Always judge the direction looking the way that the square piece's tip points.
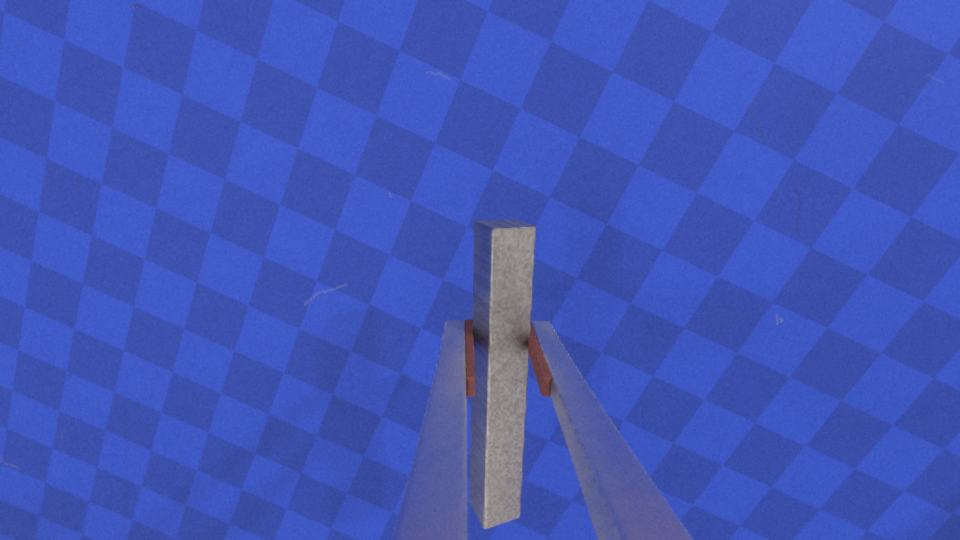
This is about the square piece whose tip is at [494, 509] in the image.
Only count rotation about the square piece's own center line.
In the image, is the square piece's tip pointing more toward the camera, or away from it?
away
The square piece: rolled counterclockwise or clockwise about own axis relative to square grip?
counterclockwise
